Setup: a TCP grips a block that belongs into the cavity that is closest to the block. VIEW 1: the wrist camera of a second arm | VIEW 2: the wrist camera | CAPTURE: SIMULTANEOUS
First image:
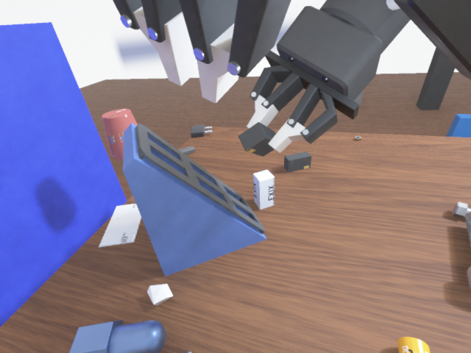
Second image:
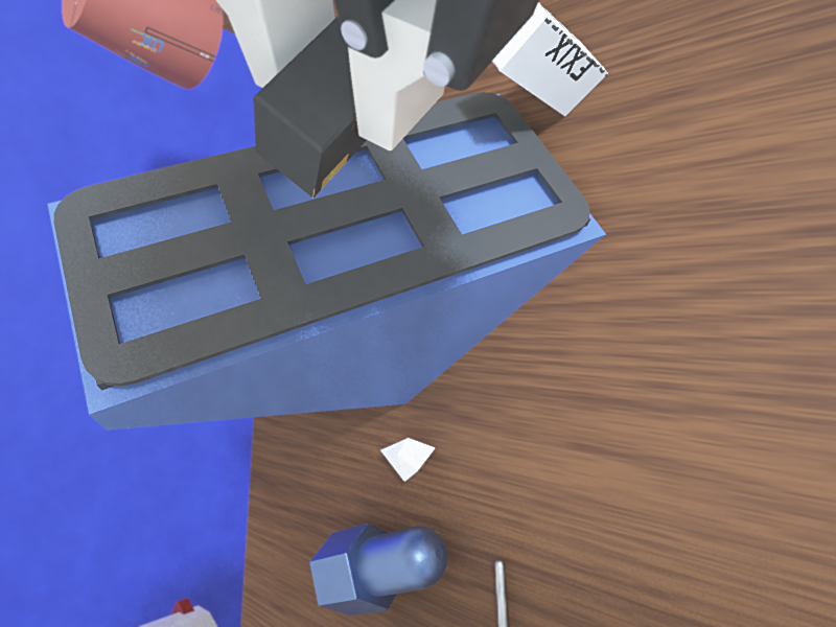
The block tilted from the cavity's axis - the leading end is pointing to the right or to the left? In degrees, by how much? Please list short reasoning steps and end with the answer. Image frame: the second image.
Leading end at (339, 119)
10 mm back along its center line: (344, 94)
If it were straight, that would be at (338, 82)
The difference has a component of 6.5 px to the right
At about 4.68 px/mm, that's 6.5 / 4.68 = 1.4 mm
Its back end leans asin(1.4 / 10) = 8° that way, so its leading end points to the left
So: 8° left
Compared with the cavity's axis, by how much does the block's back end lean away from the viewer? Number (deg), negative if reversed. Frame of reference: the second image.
-20
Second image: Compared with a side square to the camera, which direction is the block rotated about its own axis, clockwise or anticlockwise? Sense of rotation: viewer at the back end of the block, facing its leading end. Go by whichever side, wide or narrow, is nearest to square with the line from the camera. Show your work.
Across its leading end, its midline runs from (314, 98) to (364, 139)
Square to the camera, that would run from (308, 110) to (370, 127)
So it's rolled about 27° clockwise
So: clockwise
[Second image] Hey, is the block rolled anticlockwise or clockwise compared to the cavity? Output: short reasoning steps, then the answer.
Across its leading end, its midline runs from (314, 98) to (364, 139)
Matched to the cavity, that would run from (328, 90) to (350, 147)
So it's rolled about 31° anticlockwise
So: anticlockwise
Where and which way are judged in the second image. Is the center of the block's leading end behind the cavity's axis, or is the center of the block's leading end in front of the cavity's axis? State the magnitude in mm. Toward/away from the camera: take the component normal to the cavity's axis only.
8.2 mm in front
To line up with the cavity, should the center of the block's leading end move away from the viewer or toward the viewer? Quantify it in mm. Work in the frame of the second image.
8.2 mm away
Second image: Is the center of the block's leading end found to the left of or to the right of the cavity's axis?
left
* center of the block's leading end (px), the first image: (250, 147)
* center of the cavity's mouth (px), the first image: (212, 190)
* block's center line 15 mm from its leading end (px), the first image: (264, 138)
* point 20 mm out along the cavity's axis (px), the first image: (226, 176)
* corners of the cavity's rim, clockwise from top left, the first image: (196, 175), (223, 194), (228, 203), (200, 185)
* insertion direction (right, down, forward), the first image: [-0.68, 0.71, 0.14]
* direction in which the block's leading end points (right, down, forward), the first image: [-0.77, 0.48, 0.41]
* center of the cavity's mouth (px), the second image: (356, 244)
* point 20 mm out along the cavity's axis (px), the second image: (356, 202)
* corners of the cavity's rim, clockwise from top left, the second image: (287, 241), (402, 207), (424, 246), (305, 284)
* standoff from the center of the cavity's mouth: 57.7 mm
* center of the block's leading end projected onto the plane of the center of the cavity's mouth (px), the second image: (344, 264)
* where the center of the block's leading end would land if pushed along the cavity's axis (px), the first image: (209, 190)
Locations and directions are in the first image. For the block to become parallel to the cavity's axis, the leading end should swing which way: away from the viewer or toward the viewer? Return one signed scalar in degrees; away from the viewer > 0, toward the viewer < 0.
-17
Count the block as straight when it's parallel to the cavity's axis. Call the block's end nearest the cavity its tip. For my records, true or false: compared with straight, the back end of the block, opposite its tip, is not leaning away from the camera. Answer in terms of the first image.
True
